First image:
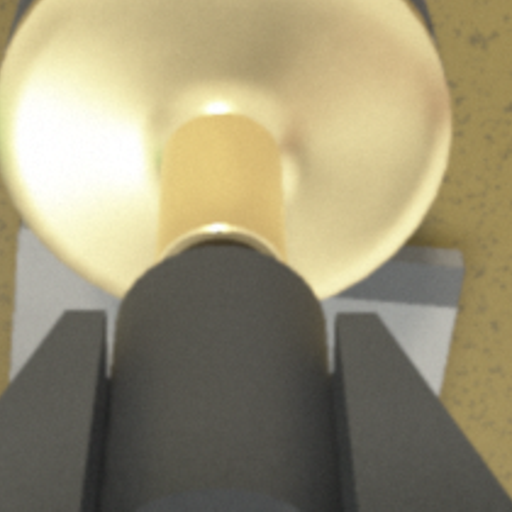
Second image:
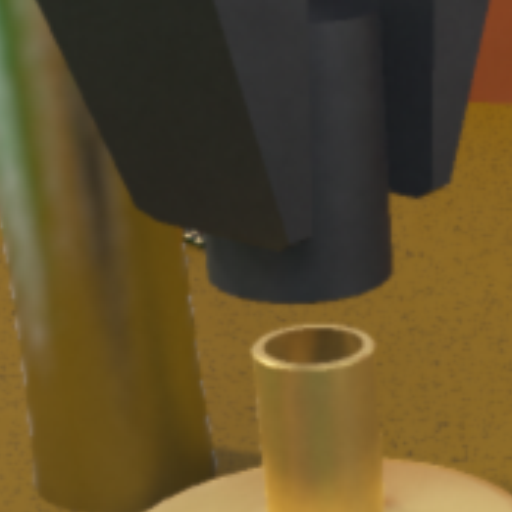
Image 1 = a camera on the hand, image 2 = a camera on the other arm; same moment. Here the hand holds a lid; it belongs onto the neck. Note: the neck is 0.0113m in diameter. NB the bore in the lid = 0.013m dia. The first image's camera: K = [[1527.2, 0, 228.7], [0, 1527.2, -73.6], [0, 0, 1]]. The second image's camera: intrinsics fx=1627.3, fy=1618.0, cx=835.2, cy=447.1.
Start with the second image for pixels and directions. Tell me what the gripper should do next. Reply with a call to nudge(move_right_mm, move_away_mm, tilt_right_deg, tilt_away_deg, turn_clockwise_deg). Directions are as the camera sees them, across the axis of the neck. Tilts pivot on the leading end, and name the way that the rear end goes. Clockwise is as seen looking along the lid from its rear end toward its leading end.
nudge(0.6, -0.6, 0, 0, 0)
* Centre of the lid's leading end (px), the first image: x=220, y=331
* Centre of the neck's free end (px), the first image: x=220, y=283
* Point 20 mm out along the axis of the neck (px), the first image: x=218, y=458
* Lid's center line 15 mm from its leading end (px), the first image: x=219, y=471
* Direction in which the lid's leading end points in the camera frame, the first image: [0.00, -0.41, 0.91]
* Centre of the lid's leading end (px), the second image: x=302, y=274
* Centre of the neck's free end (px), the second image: x=313, y=345
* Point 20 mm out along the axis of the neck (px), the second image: x=298, y=142
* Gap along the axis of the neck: 7.1 mm
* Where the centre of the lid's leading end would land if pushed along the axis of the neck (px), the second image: x=307, y=343
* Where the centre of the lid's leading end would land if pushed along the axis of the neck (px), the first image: x=221, y=275
